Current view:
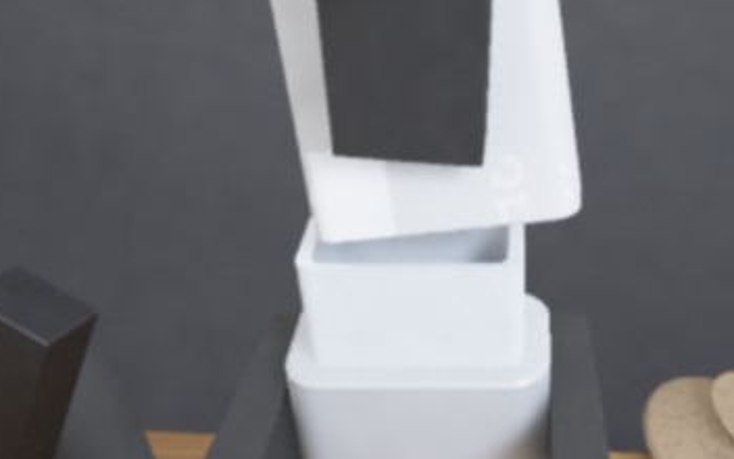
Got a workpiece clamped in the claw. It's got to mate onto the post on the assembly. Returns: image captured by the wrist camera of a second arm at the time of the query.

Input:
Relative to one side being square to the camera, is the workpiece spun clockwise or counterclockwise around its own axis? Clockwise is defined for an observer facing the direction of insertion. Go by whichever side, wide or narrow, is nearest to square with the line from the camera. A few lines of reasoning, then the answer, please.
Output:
Across its leading end, its midline runs from [327, 225] to [579, 198]
Square to the camera, that would run from [323, 232] to [577, 191]
So it's rolled about 10° clockwise
=> Clockwise
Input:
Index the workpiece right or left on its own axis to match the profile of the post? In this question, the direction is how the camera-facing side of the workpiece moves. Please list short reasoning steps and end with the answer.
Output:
Across its leading end, its midline runs from [327, 225] to [579, 198]
Matched to the post, that would run from [326, 226] to [579, 197]
So it's rolled about 2° left
=> Right
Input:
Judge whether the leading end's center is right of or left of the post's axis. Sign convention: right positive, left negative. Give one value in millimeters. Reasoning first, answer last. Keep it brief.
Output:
Leading end at [452, 212], post at [413, 238]
Gap along the axis ≈ 6.9 mm
Pushed straight on, it lands at [454, 255]
Its miss has a component of 40.3 px right
Scale that way ≈ 7.61 px/mm
Offset = 40.3 / 7.61 = 5.3 mm
=> 5.3
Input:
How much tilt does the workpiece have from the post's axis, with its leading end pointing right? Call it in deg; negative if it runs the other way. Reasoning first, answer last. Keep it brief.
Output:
Leading end at [452, 212]
10 mm back along its center line: [440, 135]
If it were straight, that would be at [448, 143]
The difference has a component of 7.1 px left
At about 8.18 px/mm, that's 7.1 / 8.18 = 0.9 mm
Its rear end leans asin(0.9 / 10) = 5° that way, so its leading end points right
=> 5
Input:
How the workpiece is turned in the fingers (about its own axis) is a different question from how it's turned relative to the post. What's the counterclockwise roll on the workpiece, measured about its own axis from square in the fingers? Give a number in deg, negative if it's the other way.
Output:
3
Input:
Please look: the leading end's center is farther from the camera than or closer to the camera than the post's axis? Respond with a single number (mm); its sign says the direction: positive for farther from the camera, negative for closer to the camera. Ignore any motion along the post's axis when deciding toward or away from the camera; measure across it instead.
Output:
-4.5
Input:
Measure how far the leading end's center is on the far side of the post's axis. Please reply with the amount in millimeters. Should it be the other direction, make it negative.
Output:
-4.5
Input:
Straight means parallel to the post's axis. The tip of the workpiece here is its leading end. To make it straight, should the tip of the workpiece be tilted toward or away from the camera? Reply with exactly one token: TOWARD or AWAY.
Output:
AWAY
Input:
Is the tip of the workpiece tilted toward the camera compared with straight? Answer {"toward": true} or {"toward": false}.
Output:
{"toward": true}
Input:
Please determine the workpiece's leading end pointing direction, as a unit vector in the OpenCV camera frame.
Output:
[0.13, 0.96, 0.24]
